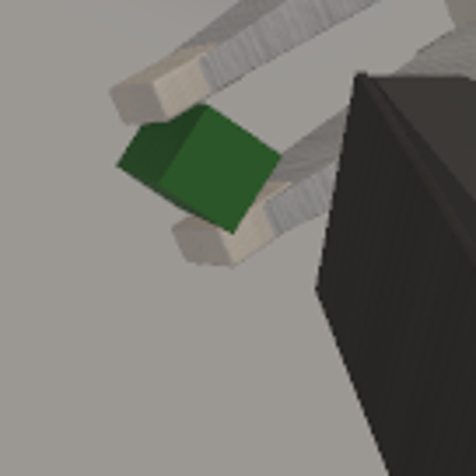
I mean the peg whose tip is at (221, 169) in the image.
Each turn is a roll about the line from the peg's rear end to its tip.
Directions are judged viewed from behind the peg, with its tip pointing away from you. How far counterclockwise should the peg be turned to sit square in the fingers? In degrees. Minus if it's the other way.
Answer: 31
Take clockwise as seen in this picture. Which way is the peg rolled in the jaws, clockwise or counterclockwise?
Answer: counterclockwise
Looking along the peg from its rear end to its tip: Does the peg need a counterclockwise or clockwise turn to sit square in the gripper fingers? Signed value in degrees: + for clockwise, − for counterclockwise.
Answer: -31
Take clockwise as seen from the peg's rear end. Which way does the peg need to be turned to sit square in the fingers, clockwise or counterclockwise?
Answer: counterclockwise
